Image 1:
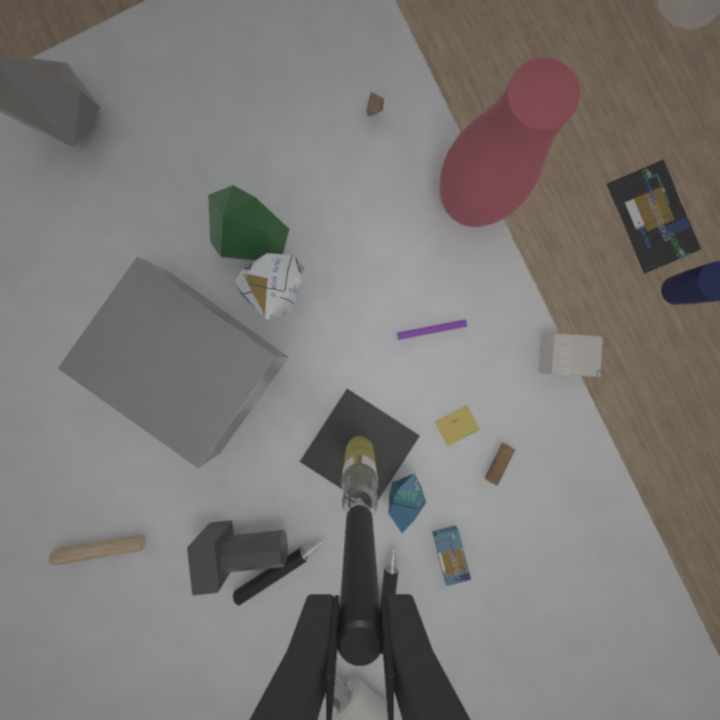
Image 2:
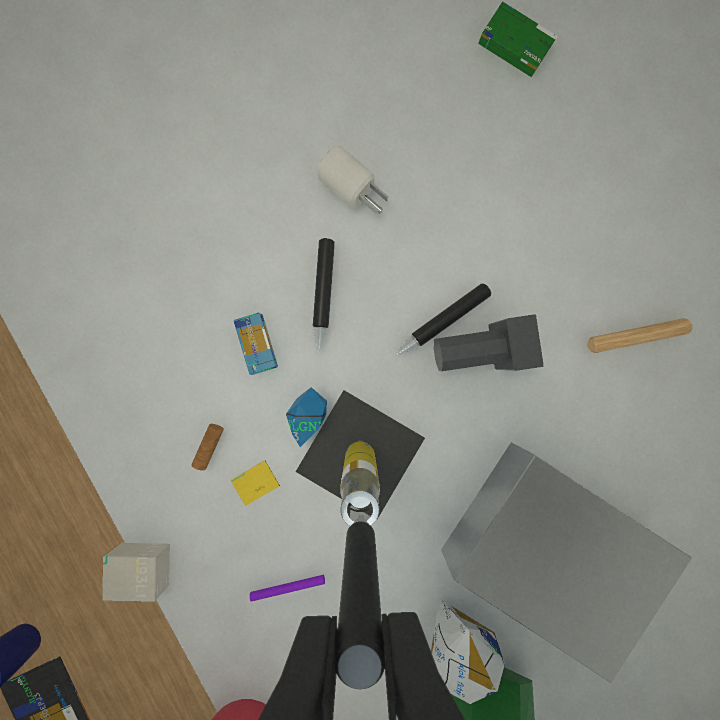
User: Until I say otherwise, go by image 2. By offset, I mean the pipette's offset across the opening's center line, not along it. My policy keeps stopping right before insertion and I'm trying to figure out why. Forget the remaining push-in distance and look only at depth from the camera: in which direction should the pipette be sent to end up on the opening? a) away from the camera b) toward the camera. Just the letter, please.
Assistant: b
